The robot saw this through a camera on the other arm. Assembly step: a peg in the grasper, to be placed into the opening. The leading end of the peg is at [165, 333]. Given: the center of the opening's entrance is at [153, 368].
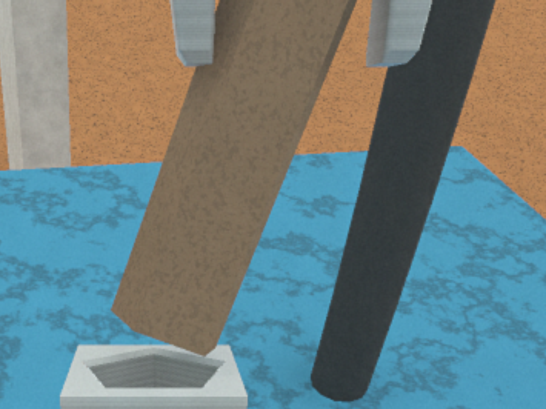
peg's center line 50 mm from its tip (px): [275, 44]
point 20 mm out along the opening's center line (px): [153, 255]
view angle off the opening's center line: 73°
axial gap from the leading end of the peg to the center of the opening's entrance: 5.7 mm
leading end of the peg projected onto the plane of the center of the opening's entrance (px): [165, 363]
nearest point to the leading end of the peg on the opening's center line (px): [153, 337]
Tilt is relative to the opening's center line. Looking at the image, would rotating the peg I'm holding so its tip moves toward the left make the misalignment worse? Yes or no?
Yes
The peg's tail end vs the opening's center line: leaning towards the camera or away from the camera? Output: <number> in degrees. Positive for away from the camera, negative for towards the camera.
4
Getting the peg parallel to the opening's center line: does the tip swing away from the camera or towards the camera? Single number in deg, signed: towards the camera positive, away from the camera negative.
-4
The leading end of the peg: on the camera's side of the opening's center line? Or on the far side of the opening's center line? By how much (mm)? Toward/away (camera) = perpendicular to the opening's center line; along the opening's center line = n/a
far side, 3.3 mm
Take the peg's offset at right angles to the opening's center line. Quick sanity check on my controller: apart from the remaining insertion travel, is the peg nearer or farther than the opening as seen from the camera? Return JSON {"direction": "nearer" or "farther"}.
{"direction": "farther"}
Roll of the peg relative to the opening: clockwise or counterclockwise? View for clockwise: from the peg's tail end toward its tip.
counterclockwise
